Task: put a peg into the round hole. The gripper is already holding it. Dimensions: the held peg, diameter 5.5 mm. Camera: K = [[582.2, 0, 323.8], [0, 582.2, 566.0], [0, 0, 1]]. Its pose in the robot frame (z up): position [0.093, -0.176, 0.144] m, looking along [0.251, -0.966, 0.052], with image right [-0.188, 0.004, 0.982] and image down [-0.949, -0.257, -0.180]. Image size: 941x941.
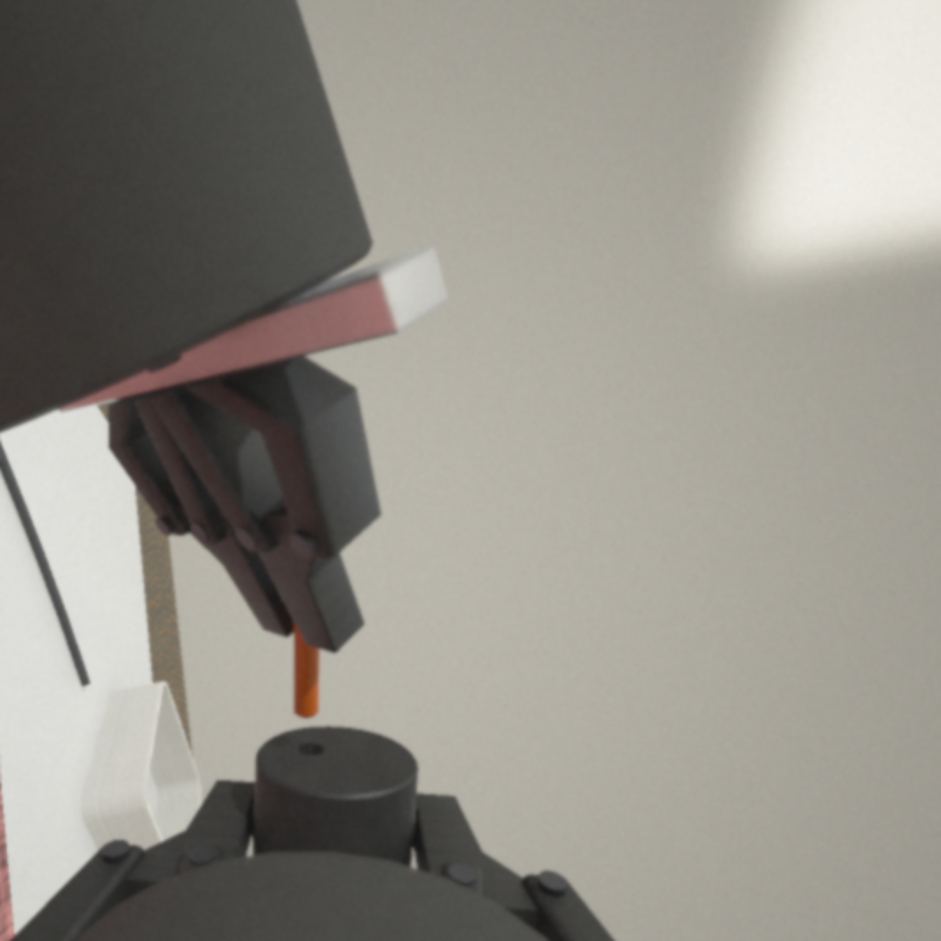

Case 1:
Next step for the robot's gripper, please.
Tilt the peg's back end 3° to the far side, pivoting on its tip. Shift the peg 1 mm right. Then guide it straight in.

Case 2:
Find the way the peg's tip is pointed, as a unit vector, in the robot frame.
[-0.89, -0.41, -0.19]

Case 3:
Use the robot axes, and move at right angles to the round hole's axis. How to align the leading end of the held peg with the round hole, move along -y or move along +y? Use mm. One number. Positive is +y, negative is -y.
0

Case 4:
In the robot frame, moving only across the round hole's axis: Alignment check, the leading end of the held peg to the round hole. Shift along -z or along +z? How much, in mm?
1 mm +z
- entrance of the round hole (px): [310, 748]
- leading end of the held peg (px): [305, 714]
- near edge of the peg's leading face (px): [305, 718]
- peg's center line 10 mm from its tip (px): [306, 669]
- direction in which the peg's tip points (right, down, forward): [-0.02, 0.99, 0.16]
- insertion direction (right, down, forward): [-0.05, 0.99, 0.11]
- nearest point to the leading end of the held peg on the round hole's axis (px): [312, 714]
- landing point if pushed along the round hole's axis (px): [304, 748]
